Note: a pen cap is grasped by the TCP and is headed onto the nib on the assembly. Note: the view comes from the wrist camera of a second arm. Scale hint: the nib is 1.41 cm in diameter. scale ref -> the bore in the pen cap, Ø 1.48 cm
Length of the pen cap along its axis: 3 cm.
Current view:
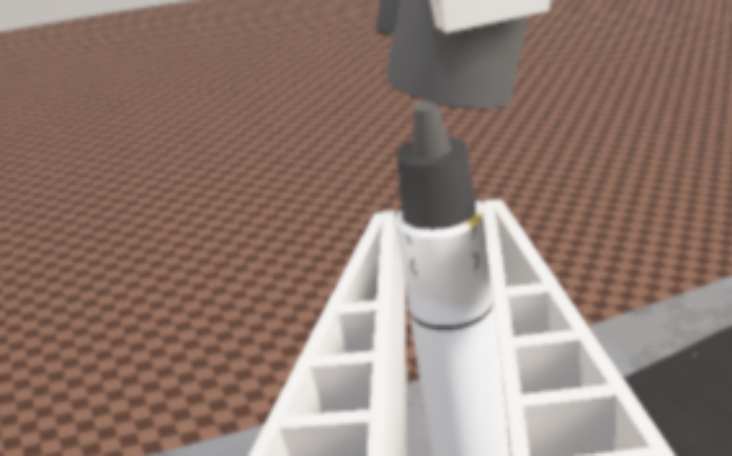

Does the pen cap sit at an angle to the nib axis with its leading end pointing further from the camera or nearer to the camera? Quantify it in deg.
Nearer, 5°
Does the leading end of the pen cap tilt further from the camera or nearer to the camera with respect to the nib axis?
Nearer
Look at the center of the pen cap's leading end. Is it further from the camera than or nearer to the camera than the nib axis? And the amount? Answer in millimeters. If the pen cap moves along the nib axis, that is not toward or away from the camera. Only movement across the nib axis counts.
Nearer, 30.7 mm
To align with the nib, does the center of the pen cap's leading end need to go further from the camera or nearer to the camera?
Further
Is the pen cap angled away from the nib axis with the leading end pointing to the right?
No
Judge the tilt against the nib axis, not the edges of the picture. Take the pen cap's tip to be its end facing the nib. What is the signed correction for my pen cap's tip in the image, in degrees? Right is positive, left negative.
17°
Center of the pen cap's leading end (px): (448, 89)
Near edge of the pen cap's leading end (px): (453, 107)
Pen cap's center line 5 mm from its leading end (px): (455, 54)
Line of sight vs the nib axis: 69°
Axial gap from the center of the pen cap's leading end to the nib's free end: 14.0 mm
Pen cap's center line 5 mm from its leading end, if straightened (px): (444, 55)
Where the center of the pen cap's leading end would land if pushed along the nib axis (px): (459, 179)
